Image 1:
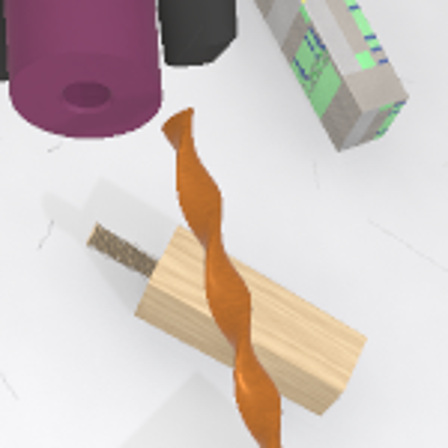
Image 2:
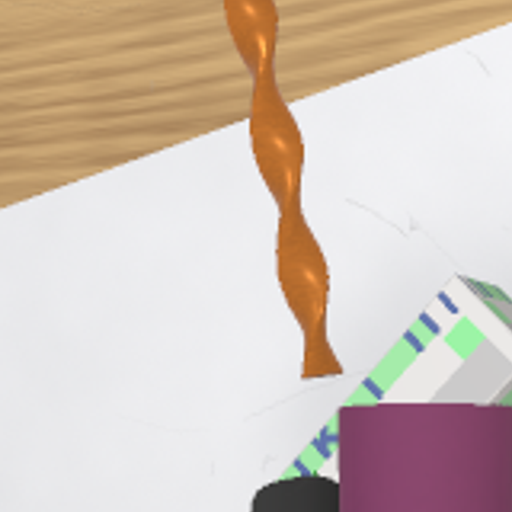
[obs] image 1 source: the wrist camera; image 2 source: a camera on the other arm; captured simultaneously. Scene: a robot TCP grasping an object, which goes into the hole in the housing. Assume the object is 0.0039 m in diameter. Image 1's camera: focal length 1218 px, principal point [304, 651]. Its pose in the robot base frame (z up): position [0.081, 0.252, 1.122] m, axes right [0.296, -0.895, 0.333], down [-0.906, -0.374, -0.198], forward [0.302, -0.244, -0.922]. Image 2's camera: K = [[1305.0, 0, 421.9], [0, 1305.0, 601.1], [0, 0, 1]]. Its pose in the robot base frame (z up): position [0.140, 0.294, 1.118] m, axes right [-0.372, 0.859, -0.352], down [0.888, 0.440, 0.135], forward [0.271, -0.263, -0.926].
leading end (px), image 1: [177, 119]
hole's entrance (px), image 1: [86, 98]
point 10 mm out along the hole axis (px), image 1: [93, 202]
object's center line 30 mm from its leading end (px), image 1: [266, 428]
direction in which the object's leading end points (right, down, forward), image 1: [-0.27, -0.96, 0.11]
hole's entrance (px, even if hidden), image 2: [427, 408]
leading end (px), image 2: [323, 375]
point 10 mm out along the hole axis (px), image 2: [427, 276]
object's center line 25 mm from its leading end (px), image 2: [257, 46]
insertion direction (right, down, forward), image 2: [0.00, 1.00, 0.09]
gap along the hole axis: 0.25 cm
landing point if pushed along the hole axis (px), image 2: [323, 409]
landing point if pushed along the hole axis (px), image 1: [175, 93]

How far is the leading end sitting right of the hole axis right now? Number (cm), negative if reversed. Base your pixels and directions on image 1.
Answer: +0.80

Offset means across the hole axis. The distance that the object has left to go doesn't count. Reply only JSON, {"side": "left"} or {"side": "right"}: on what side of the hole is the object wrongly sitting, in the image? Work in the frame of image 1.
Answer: {"side": "right"}
